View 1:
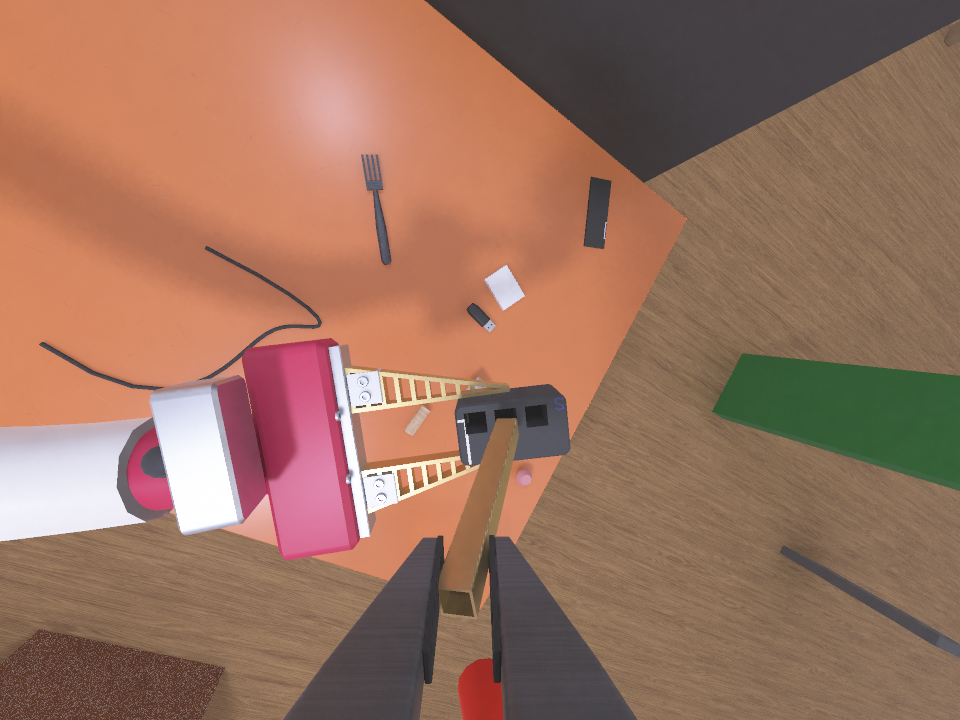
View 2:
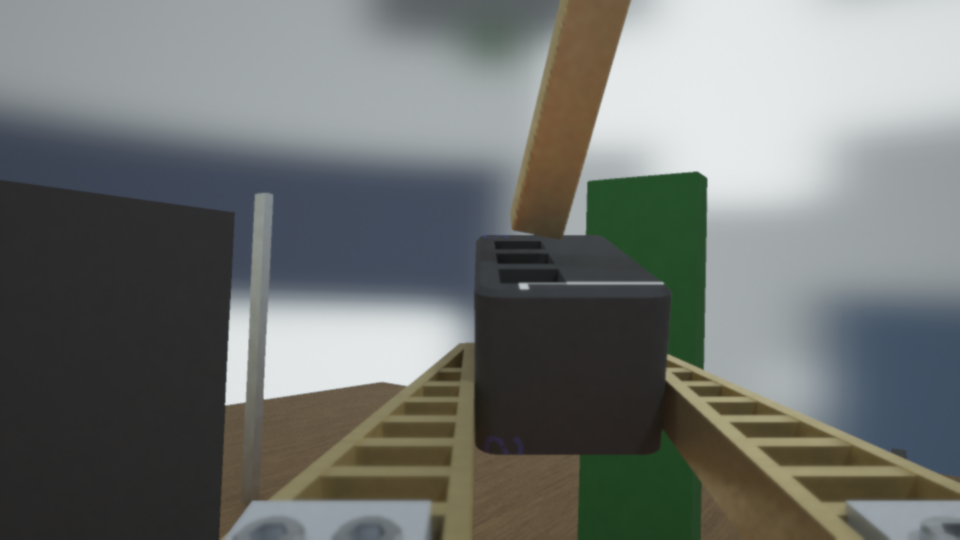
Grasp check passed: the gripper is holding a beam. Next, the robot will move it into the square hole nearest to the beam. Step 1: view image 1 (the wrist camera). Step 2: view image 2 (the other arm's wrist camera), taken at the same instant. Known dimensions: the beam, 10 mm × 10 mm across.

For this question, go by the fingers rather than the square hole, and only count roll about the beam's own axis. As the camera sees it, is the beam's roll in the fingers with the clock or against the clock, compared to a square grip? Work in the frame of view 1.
against the clock
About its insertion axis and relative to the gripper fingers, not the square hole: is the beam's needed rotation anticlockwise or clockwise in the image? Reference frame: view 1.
clockwise
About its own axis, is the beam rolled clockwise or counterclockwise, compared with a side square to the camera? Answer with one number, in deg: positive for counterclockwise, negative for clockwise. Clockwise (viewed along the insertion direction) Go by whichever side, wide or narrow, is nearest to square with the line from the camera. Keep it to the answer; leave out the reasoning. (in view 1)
21
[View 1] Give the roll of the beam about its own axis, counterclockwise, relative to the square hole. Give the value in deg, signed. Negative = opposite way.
0
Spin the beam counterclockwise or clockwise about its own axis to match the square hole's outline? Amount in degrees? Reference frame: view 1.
0 degrees
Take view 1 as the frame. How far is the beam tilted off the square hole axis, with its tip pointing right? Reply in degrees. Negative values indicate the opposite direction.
16
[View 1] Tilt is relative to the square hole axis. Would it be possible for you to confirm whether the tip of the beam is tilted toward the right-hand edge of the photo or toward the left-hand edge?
It is tilted toward the right-hand edge.
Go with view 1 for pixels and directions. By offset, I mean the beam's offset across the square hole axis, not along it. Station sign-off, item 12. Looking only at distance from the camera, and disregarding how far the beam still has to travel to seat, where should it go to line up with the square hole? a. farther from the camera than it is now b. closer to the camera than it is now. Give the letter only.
b
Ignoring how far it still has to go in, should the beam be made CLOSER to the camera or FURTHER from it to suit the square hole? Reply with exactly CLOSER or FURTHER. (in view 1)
CLOSER
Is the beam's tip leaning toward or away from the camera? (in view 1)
It's leaning toward the camera.
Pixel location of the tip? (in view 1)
[507, 427]
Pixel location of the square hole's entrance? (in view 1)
[506, 419]
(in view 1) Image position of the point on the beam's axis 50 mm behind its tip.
[486, 499]
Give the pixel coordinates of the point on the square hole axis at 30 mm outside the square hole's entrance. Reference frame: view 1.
[511, 439]
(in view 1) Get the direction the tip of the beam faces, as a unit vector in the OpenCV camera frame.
[0.22, -0.33, 0.92]
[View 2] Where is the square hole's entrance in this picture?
[524, 258]
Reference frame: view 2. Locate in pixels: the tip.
[535, 225]
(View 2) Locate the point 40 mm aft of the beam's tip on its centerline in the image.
[593, 5]
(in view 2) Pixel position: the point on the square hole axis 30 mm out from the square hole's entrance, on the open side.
[526, 101]
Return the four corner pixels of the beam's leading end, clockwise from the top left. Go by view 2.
[509, 211], [557, 220], [563, 240], [511, 230]
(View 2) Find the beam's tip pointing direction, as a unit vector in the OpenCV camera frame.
[-0.20, 0.87, 0.45]
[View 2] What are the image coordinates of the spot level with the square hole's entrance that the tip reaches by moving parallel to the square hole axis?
[534, 258]
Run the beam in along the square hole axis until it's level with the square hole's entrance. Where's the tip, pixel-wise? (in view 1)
[506, 423]
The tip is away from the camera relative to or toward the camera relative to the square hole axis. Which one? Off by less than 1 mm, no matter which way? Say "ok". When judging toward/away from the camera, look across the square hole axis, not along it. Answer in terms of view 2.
ok
